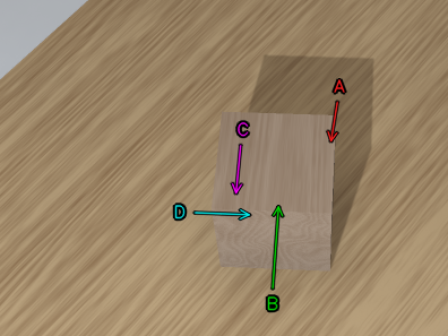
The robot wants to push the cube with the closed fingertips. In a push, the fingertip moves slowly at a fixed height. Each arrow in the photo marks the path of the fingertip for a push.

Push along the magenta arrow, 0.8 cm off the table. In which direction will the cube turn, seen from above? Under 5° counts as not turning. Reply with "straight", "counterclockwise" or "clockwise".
counterclockwise

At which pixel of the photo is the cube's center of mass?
[276, 192]

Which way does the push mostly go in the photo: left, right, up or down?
down
